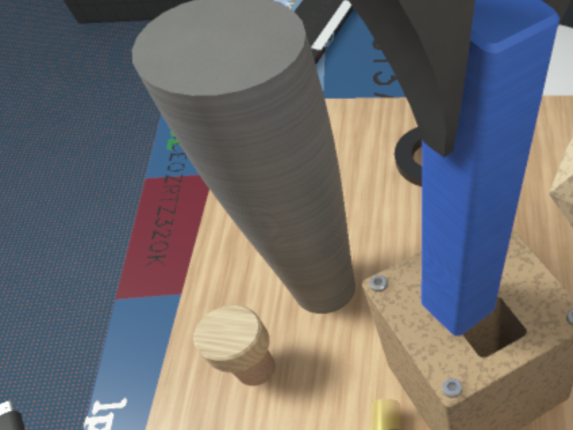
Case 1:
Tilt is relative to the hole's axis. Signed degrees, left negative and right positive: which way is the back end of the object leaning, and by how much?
+6°
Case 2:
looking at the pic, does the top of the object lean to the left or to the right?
right
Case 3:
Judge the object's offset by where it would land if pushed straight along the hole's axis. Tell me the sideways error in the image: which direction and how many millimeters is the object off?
Left, 12 mm
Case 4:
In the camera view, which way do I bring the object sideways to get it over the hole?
To the right
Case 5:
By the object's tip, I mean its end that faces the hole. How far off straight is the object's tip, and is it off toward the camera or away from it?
2°, away from the camera
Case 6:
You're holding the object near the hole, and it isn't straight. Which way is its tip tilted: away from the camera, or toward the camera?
away
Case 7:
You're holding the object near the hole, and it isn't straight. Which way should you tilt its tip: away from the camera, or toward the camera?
toward
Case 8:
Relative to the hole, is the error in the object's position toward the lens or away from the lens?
Away from the lens
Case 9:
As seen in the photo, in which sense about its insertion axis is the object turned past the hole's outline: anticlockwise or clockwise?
anticlockwise
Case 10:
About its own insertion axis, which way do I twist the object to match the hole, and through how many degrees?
Clockwise, through 11 degrees.
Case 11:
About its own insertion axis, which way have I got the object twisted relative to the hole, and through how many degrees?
Counterclockwise, through 11 degrees.
